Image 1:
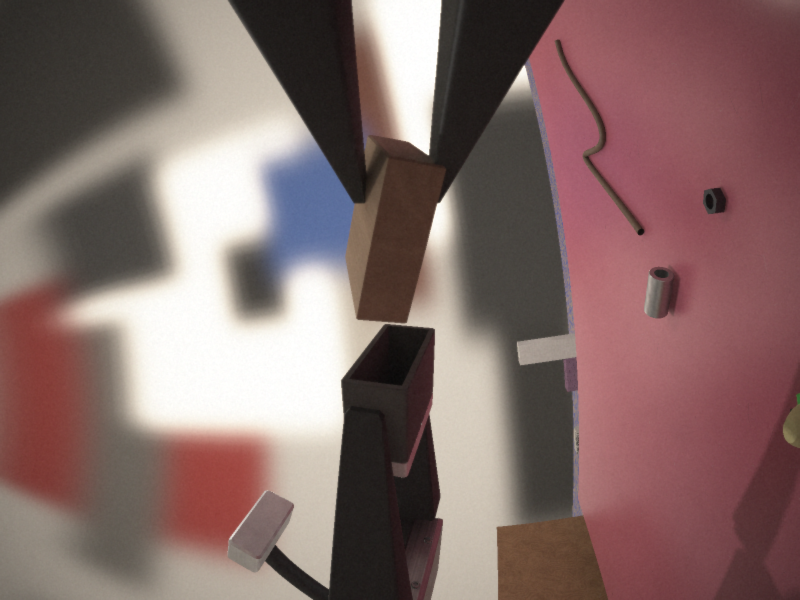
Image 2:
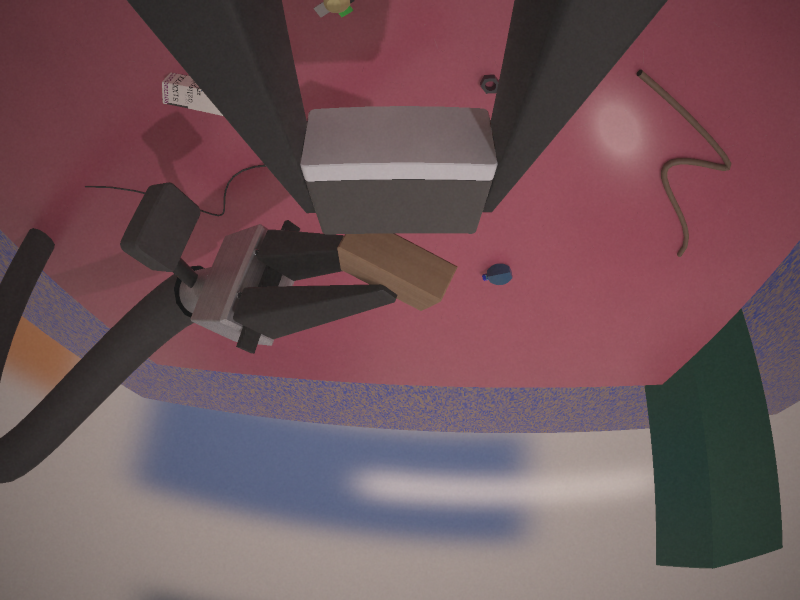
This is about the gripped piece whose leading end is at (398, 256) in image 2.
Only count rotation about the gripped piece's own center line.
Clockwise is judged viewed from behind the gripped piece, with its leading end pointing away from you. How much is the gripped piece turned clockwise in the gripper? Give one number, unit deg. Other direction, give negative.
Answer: -10.7
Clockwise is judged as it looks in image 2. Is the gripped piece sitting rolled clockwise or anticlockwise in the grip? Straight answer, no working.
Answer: clockwise
